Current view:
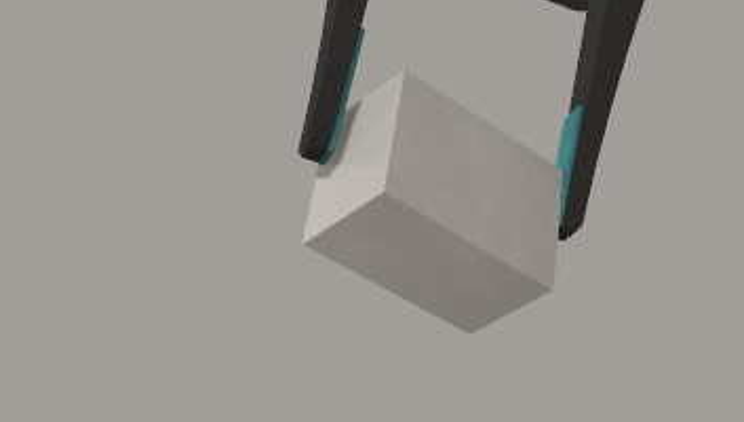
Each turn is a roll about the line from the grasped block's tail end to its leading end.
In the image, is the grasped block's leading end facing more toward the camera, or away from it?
toward
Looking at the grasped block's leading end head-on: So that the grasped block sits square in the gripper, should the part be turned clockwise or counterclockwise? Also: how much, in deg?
counterclockwise, 19°
